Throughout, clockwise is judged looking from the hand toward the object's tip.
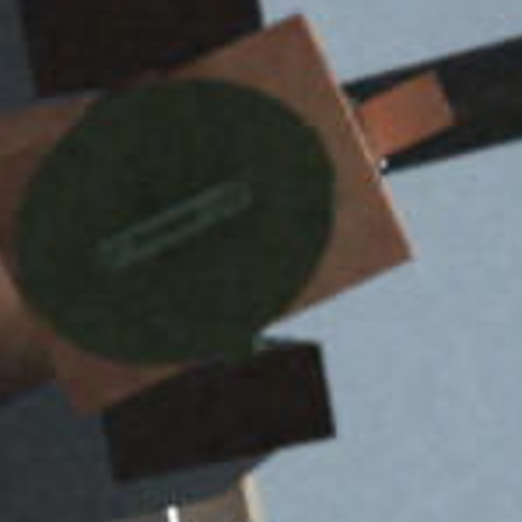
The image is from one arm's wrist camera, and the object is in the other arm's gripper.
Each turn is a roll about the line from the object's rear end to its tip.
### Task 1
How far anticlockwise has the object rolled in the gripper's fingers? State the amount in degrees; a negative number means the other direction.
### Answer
-15.3
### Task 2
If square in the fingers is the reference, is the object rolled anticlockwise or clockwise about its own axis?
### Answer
clockwise
